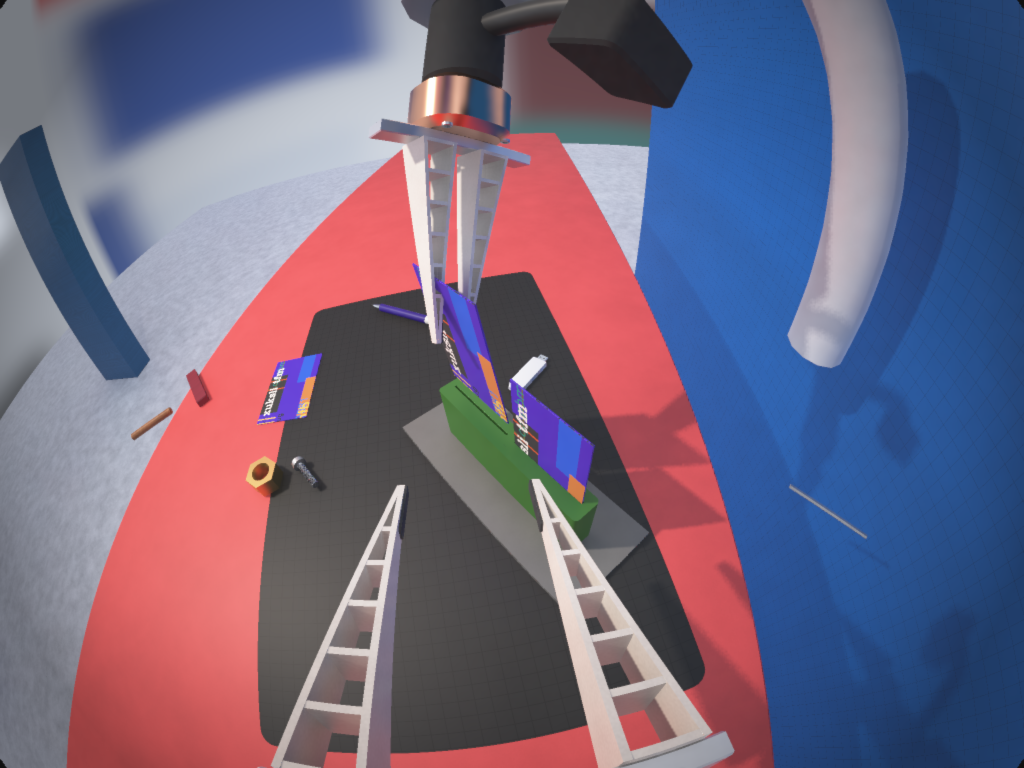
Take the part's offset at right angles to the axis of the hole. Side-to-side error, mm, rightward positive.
1 mm
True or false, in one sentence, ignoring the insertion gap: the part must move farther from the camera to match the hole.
True, it must move farther from the camera.
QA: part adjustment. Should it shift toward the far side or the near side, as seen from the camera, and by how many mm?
Far side, 2 mm
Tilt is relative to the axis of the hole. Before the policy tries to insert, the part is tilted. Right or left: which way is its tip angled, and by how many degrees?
Right, 7 degrees
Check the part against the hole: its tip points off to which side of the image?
Right
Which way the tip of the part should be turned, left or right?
It should be turned to the left.
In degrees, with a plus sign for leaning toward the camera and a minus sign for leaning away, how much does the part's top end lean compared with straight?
+4°
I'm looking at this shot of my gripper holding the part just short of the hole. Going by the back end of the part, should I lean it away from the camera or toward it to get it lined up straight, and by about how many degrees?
Away from the camera, 4°
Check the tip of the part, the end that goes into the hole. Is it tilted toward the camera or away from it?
Away from it
